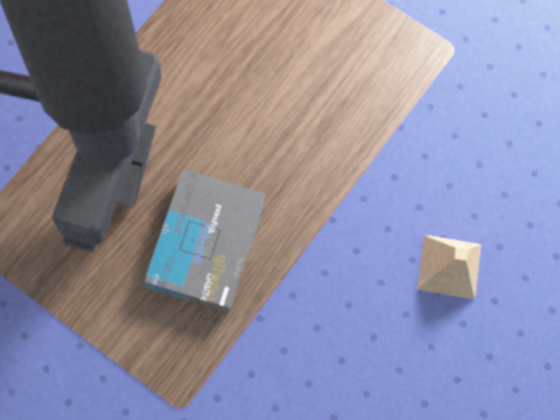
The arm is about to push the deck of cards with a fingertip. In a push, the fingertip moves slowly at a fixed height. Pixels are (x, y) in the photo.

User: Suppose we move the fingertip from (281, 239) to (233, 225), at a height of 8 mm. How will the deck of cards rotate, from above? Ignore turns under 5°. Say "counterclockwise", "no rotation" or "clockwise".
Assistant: counterclockwise

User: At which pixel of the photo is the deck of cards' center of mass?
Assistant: (205, 240)

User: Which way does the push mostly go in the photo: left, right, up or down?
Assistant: left
